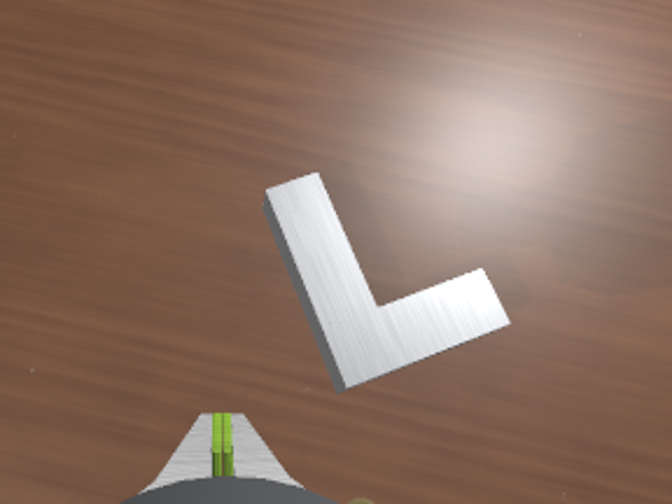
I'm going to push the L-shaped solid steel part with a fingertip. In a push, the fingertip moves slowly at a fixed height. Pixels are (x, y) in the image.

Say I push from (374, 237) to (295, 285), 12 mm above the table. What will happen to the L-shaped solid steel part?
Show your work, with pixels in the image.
In the image, it goes mostly left.
The center of mass is at (364, 295).
The push's line passes above the center of mass.
Pushing left, above the center of mass, turns it counterclockwise.
Answer: It slides, and turns counterclockwise by about 35° (seen from above).
